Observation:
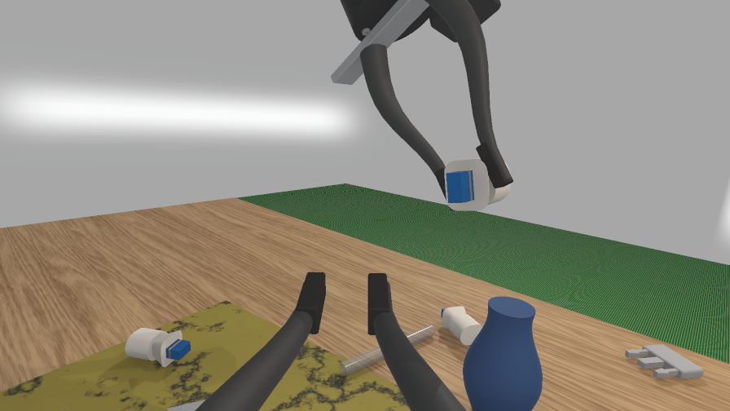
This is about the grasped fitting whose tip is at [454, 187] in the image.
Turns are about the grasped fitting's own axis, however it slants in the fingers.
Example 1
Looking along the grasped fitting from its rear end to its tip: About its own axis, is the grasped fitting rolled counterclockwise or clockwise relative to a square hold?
Counterclockwise
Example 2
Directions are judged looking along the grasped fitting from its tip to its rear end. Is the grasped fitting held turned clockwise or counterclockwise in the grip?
Clockwise
